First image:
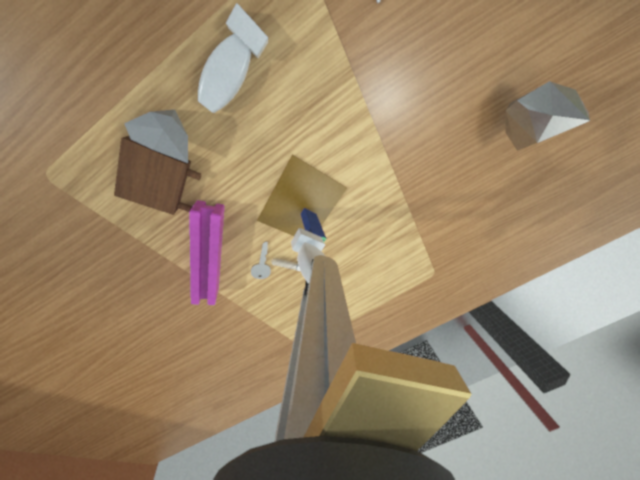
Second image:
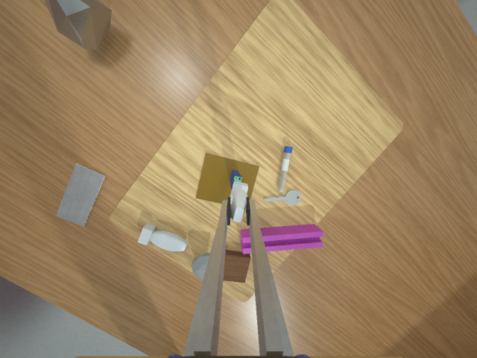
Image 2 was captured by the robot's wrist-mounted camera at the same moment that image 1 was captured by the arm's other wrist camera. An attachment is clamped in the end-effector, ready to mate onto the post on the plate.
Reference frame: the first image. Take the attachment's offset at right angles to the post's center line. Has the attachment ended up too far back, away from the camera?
No

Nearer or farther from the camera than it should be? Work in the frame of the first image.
nearer

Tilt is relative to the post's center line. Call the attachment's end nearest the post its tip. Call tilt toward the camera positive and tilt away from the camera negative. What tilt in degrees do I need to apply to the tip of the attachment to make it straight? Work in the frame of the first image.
+4.7°

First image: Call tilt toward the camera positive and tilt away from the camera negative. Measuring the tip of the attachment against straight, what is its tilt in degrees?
-4.7°

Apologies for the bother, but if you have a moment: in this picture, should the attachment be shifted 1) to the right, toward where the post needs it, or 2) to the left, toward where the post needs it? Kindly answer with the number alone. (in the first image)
1

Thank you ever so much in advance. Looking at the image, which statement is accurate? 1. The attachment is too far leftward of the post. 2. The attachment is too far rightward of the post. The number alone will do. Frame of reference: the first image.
1

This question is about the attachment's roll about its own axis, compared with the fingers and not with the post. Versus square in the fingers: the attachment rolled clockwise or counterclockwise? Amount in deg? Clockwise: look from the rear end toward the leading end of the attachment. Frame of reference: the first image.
13.7 degrees clockwise

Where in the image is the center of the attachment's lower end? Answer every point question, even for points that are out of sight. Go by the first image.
(306, 240)

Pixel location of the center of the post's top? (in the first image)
(317, 239)

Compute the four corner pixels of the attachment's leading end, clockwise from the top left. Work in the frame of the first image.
(299, 227), (322, 237), (313, 251), (290, 242)

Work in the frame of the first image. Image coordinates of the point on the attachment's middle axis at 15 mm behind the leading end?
(309, 248)

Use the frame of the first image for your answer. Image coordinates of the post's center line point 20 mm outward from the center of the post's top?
(321, 252)

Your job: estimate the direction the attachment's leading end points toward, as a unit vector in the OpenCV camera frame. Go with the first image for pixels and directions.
[-0.21, -0.47, 0.86]

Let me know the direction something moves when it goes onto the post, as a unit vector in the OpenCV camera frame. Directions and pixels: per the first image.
[-0.20, -0.55, 0.81]

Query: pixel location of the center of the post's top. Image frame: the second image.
(236, 183)

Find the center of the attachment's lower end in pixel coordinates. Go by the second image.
(238, 191)

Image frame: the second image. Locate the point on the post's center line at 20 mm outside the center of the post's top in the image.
(238, 187)

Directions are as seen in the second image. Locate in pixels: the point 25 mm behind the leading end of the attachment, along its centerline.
(238, 199)

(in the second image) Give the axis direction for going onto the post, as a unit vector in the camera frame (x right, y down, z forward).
[-0.09, -0.20, 0.98]

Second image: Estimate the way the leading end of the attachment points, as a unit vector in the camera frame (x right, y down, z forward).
[0.00, -0.21, 0.98]

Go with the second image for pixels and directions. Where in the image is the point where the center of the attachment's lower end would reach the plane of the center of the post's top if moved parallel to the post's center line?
(238, 191)

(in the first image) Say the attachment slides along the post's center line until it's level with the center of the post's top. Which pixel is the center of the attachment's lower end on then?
(306, 239)

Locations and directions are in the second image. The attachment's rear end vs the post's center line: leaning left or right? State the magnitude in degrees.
5.0 degrees left

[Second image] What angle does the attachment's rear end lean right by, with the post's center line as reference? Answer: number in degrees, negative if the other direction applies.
-5.0
